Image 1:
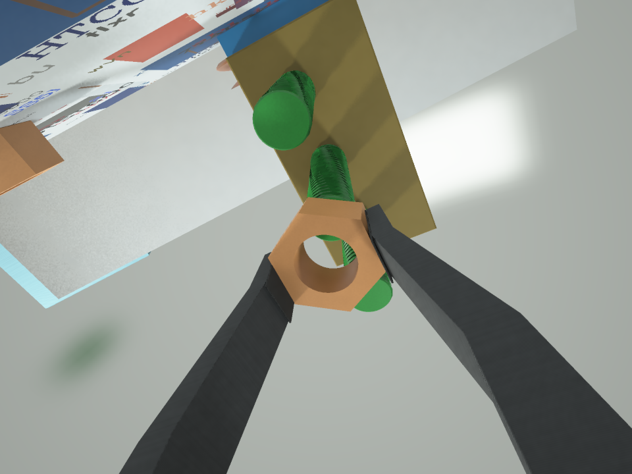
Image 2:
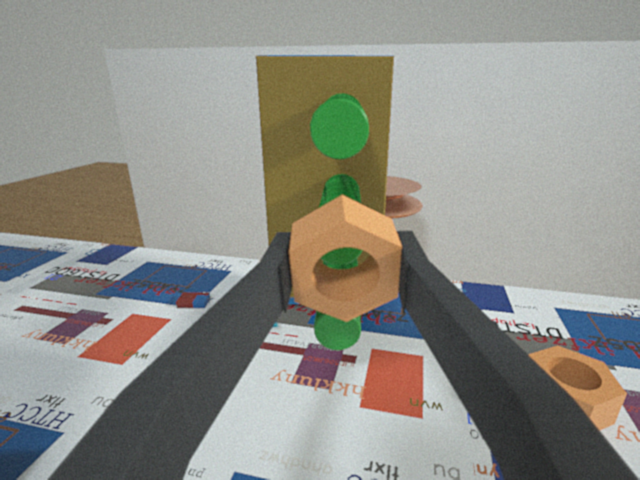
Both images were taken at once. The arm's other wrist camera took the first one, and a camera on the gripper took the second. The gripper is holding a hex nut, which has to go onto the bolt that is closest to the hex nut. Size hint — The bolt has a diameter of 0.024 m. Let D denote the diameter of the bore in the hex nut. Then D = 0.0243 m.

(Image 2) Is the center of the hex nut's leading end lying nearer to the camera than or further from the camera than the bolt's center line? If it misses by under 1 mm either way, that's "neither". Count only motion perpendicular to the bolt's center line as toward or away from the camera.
nearer
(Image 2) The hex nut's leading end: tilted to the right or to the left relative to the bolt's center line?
left
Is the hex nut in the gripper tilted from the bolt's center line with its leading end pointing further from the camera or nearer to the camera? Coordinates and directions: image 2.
nearer
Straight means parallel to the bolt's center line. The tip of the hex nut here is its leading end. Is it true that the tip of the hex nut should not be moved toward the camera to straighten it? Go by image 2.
Yes
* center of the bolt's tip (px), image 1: [331, 219]
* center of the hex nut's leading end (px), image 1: [331, 242]
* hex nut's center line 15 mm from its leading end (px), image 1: [327, 258]
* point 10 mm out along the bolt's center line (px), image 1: [331, 230]
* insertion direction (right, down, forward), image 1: [0.01, -0.49, 0.87]
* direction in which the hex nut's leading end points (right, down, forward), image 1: [0.14, -0.39, 0.91]
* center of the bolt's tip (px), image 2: [338, 242]
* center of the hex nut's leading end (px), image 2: [342, 245]
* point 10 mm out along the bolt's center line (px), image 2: [337, 251]
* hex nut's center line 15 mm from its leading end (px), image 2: [345, 266]
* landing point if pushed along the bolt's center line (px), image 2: [343, 233]
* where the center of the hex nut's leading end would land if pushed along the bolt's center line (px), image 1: [331, 228]
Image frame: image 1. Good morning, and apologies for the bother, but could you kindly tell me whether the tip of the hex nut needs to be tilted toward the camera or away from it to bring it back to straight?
Toward
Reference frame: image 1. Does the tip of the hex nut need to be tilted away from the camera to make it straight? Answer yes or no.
no
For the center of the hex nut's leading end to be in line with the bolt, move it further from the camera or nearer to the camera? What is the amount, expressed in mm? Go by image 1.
4.6 mm nearer
